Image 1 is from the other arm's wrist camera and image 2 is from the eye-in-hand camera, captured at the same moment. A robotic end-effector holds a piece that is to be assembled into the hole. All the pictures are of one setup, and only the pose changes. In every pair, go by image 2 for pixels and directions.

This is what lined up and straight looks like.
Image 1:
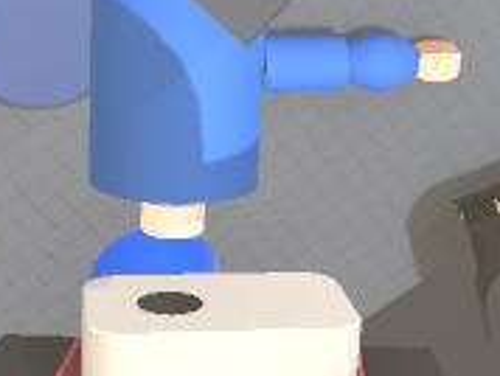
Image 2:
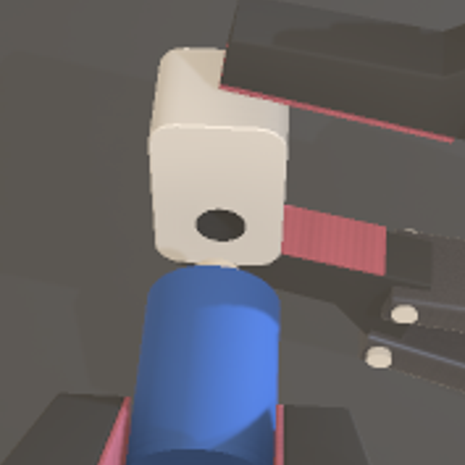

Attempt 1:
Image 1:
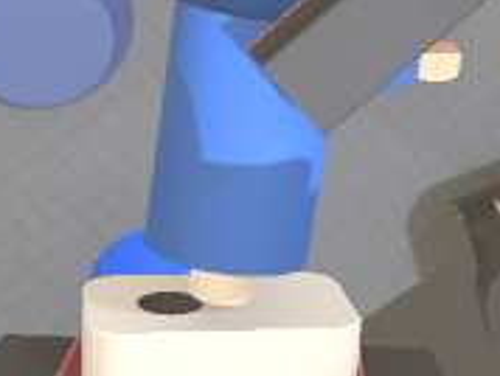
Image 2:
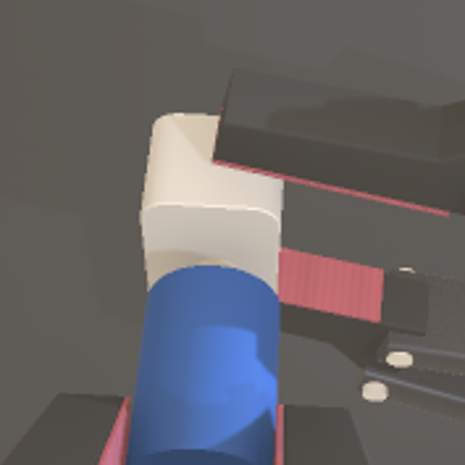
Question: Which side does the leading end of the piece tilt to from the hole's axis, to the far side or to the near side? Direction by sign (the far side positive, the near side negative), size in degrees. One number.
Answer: 6
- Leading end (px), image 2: (216, 272)
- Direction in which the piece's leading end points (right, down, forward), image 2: [0.04, -0.76, 0.65]

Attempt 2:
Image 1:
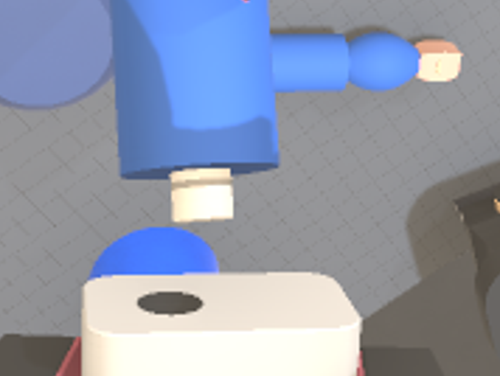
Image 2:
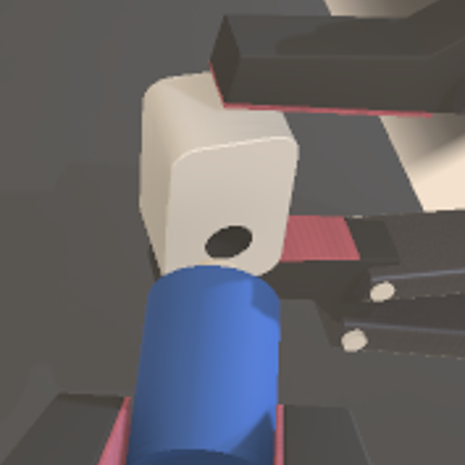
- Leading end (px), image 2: (216, 272)
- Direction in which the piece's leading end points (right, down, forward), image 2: [0.04, -0.76, 0.65]

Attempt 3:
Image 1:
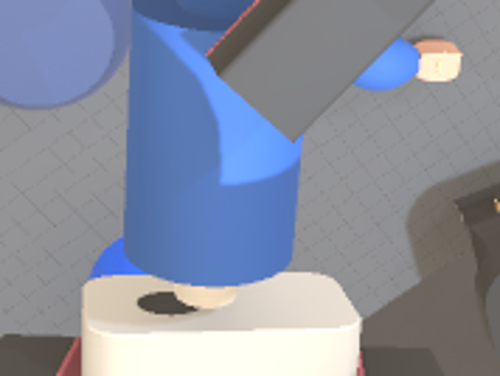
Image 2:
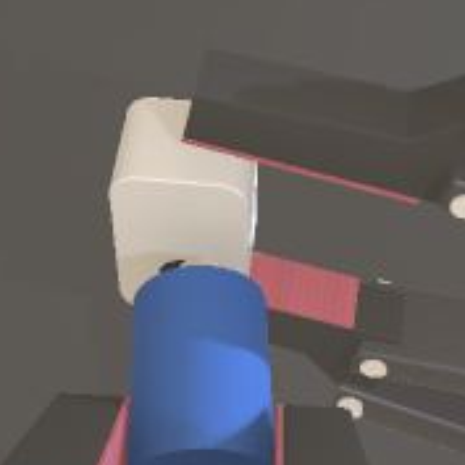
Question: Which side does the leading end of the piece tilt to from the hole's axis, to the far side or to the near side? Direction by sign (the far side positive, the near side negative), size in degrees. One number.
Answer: 1
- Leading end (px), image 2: (199, 273)
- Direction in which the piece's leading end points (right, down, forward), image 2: [-0.04, -0.76, 0.65]

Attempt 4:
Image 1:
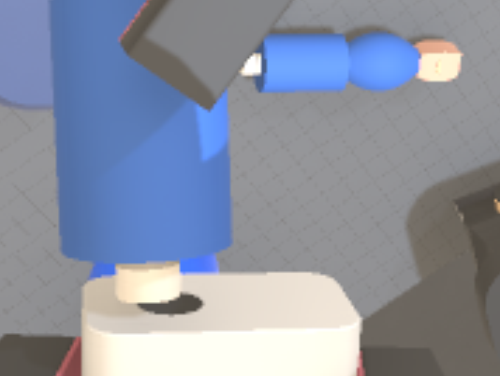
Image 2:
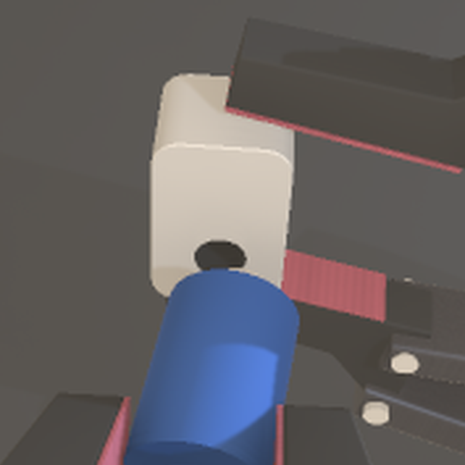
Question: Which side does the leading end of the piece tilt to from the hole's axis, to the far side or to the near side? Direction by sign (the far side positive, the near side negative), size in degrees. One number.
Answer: -3
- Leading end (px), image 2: (240, 282)
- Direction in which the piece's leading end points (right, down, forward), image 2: [0.17, -0.71, 0.69]

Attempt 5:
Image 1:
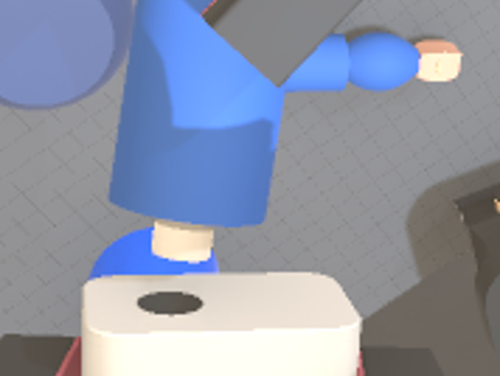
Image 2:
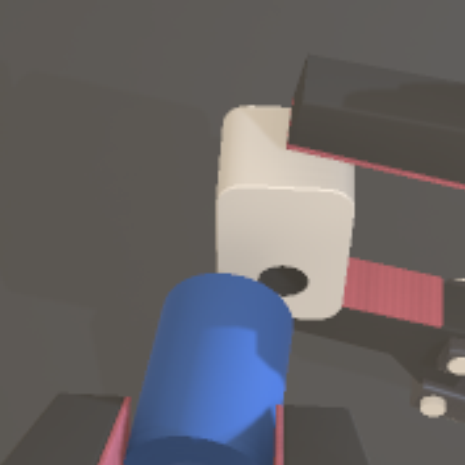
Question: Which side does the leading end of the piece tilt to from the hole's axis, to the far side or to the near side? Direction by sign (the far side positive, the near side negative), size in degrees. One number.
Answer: 7
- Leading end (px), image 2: (233, 290)
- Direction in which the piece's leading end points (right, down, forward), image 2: [0.13, -0.66, 0.74]
